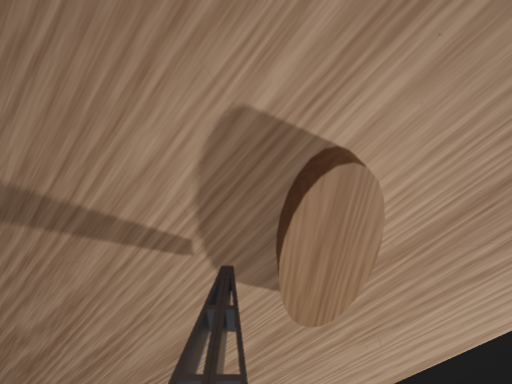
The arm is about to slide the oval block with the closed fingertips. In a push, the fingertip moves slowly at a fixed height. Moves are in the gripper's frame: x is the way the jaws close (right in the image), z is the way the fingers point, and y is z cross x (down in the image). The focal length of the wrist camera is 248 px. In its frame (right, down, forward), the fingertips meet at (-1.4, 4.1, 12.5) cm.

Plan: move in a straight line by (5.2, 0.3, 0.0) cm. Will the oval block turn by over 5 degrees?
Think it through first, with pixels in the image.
The push goes from (228, 273) to (330, 277).
In the image, it goes mostly right.
The center of mass is at (322, 246).
The push's line passes below the center of mass.
Pushing right, below the center of mass, turns it counterclockwise.
Answer: Yes.
